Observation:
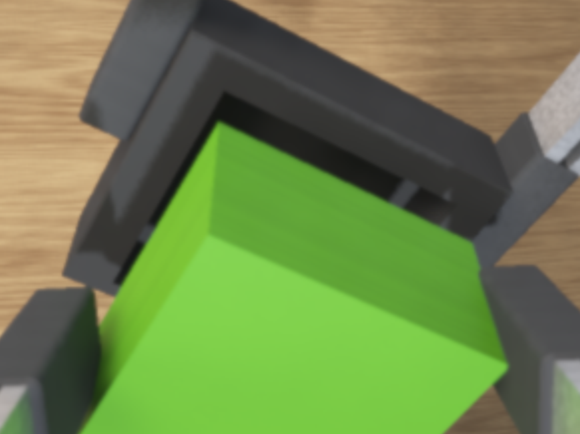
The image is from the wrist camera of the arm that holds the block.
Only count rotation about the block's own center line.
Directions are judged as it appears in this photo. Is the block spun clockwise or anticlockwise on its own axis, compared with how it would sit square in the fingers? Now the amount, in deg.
Clockwise, 32 deg
